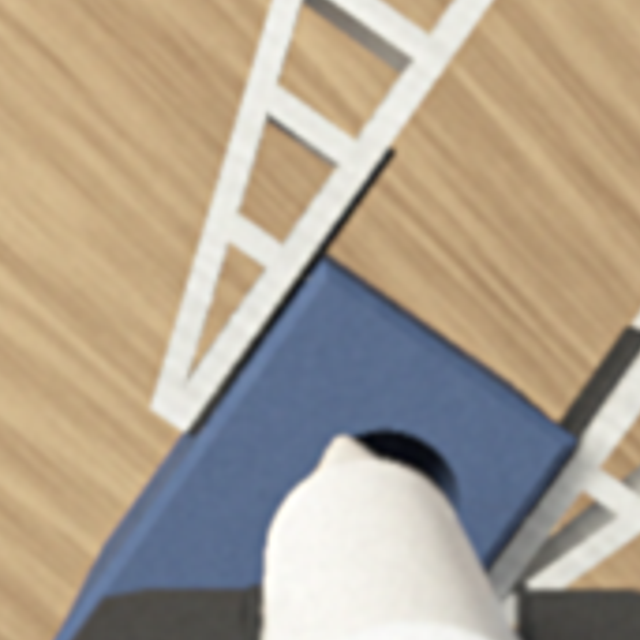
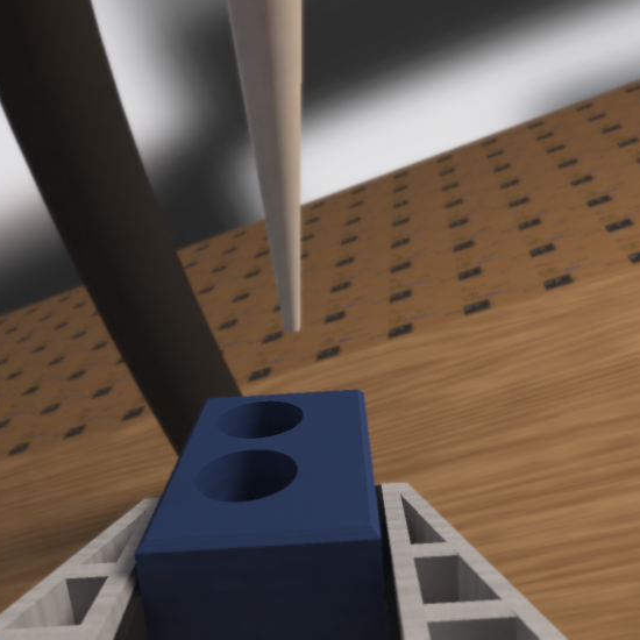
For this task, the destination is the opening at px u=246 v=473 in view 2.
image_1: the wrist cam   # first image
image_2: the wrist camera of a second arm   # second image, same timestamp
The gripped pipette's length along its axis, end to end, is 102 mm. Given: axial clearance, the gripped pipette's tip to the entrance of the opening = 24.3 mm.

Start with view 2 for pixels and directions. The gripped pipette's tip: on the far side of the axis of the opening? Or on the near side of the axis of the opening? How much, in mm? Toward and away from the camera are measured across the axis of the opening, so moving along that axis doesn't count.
Near side, 5.9 mm
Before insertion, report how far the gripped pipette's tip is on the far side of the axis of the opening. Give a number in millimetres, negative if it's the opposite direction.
-5.9
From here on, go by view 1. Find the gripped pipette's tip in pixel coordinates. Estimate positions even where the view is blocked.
[343, 448]
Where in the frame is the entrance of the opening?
[384, 505]
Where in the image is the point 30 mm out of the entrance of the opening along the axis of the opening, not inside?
[400, 560]
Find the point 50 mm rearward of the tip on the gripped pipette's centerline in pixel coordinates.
[364, 548]
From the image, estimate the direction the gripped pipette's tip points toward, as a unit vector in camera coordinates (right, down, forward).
[-0.06, -0.07, 1.00]
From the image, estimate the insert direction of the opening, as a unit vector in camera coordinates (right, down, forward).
[-0.06, -0.07, 1.00]
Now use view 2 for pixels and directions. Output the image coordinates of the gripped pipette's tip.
[292, 330]
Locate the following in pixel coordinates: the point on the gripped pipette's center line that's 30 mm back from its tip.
[273, 104]
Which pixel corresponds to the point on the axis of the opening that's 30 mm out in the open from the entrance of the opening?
[226, 286]
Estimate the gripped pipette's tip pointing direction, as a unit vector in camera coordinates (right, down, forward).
[0.06, 0.96, 0.26]
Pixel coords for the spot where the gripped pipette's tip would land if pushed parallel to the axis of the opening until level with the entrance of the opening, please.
[305, 486]
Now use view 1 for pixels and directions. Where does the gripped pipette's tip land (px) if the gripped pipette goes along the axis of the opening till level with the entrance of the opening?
[337, 417]
